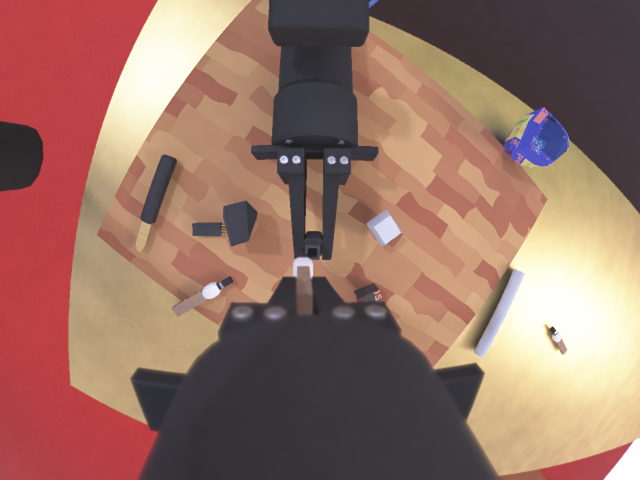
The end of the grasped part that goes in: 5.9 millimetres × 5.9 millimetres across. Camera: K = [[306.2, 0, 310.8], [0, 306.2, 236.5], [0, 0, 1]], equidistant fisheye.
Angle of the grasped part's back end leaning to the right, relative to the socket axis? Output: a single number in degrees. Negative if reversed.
4

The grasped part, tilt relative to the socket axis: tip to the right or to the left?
left

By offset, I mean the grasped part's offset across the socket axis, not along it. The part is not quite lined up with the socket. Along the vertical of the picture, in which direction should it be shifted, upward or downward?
Upward

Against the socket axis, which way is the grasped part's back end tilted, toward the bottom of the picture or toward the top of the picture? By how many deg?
3° down

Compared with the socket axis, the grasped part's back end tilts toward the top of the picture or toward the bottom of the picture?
down

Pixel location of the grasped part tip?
(302, 257)

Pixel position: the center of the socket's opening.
(312, 252)

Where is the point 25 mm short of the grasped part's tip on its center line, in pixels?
(302, 271)

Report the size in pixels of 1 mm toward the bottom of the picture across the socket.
1.6

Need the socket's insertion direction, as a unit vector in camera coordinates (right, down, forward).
[0.03, -0.19, 0.98]

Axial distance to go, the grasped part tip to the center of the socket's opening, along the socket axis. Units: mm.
Hard to tell from nearly end-on: roughly 0 to 7 mm. A side view would help.

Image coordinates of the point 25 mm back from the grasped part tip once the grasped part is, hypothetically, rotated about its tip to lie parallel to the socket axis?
(299, 269)

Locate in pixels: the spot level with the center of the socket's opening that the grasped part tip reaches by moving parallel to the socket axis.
(302, 257)

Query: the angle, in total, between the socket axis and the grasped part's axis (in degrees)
5
